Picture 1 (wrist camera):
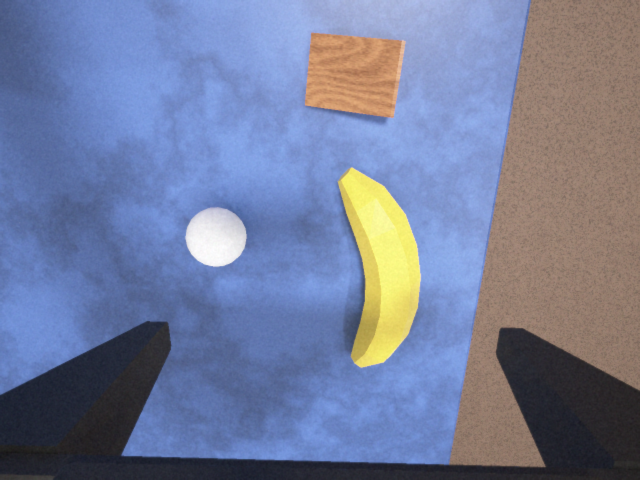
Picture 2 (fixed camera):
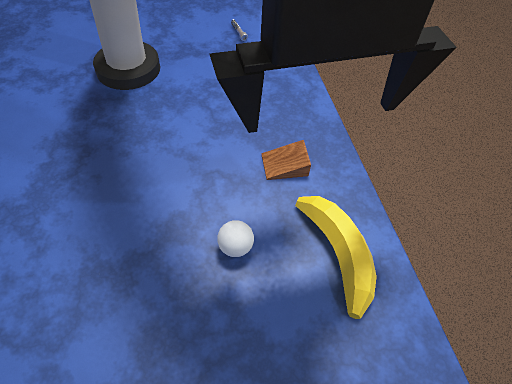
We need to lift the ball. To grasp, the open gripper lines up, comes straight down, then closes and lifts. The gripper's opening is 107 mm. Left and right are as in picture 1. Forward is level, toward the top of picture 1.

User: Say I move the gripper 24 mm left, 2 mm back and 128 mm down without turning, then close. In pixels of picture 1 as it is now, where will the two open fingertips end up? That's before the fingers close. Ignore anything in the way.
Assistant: (203, 219) and (384, 221)

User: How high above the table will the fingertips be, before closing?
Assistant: 27 mm

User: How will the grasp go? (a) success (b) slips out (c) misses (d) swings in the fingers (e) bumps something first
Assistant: e
